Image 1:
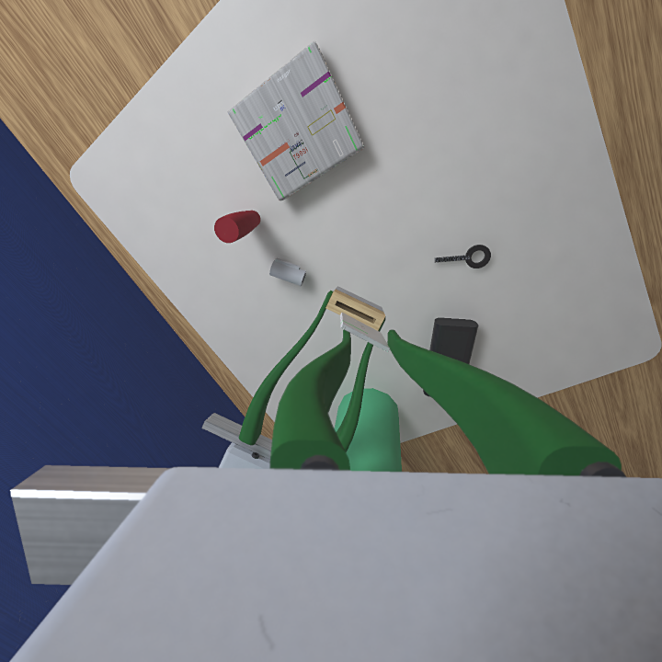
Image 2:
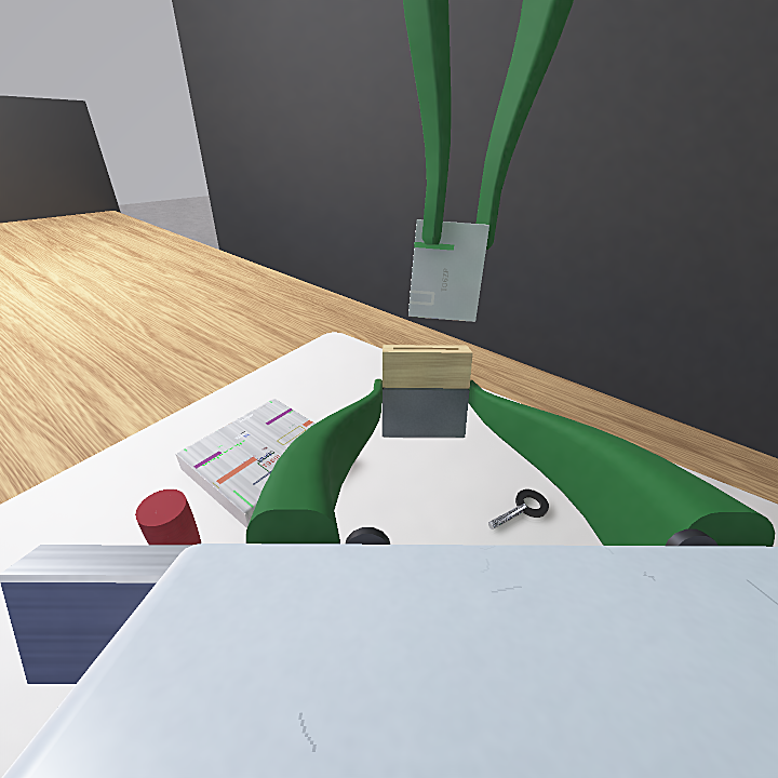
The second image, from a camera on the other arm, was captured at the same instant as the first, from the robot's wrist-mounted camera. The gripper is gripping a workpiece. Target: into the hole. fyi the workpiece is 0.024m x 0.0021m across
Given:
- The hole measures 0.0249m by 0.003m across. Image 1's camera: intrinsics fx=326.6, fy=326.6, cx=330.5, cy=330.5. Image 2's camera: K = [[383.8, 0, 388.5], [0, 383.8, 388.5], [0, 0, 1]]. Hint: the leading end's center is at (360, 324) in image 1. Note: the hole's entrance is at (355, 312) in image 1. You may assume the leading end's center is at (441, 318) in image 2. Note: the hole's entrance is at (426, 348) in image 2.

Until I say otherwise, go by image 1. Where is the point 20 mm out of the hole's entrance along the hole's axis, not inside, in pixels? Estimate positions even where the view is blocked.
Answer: (354, 318)
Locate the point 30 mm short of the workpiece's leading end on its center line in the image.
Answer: (365, 337)
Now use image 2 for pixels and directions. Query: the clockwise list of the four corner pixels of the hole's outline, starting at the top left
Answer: (393, 347), (458, 347), (460, 349), (393, 349)
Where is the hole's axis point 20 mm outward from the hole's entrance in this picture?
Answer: (428, 294)
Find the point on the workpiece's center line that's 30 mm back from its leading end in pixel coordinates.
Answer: (452, 228)
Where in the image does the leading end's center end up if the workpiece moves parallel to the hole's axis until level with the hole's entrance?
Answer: (439, 350)
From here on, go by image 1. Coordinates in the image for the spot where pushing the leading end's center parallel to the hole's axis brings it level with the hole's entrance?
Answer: (360, 319)
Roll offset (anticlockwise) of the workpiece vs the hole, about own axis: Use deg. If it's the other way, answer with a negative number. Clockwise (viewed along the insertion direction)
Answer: -3
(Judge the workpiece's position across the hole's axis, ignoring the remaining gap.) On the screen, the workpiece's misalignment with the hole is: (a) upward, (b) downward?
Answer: (b) downward
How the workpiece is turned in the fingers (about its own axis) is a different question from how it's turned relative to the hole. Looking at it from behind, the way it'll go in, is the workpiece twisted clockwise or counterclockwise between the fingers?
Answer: clockwise
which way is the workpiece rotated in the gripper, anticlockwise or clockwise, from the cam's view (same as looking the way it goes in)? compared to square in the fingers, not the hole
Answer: clockwise
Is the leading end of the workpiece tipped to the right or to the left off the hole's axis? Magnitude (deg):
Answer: Left, 4°
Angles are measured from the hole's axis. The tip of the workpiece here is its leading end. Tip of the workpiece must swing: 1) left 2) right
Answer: 2
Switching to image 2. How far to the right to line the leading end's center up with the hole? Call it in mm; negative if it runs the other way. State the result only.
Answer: -5.0
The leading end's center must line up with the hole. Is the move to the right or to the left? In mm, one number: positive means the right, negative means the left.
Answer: -5.0
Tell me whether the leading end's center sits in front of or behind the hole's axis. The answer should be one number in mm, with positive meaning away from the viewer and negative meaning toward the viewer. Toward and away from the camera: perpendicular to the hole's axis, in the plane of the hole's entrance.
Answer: -2.2
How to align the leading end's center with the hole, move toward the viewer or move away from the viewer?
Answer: Away
